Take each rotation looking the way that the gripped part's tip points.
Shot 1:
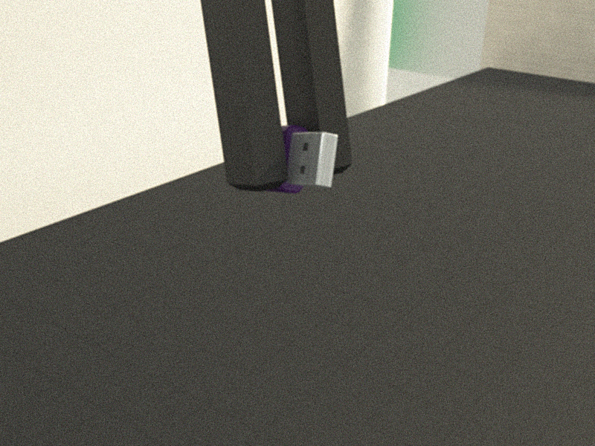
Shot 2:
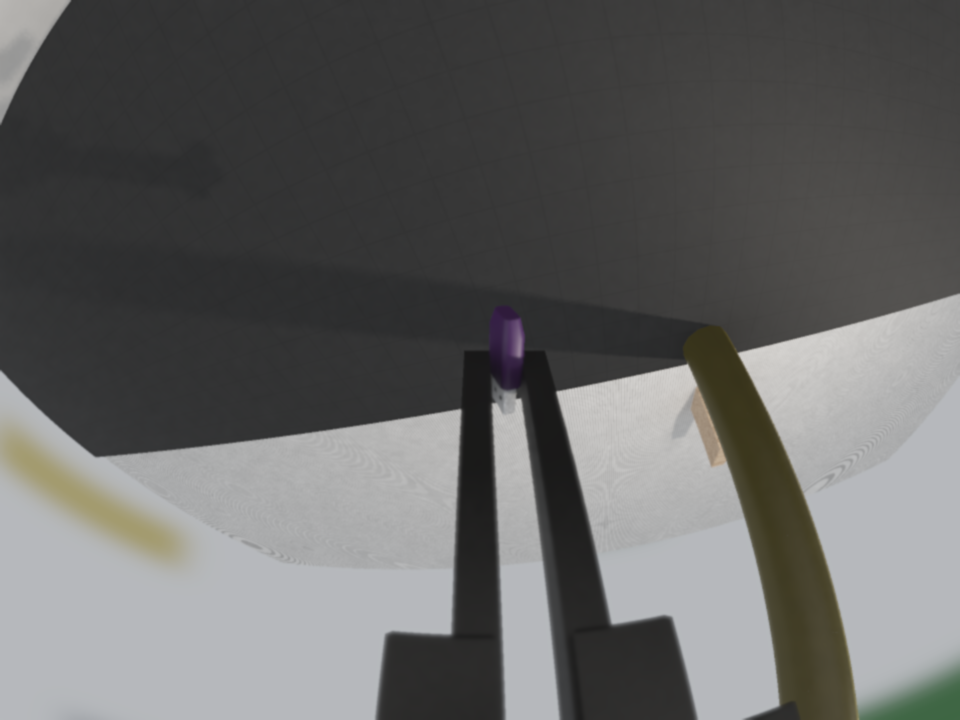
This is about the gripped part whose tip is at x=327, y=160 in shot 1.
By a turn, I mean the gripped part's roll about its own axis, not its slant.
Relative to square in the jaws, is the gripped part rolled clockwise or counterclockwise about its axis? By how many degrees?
18° counterclockwise
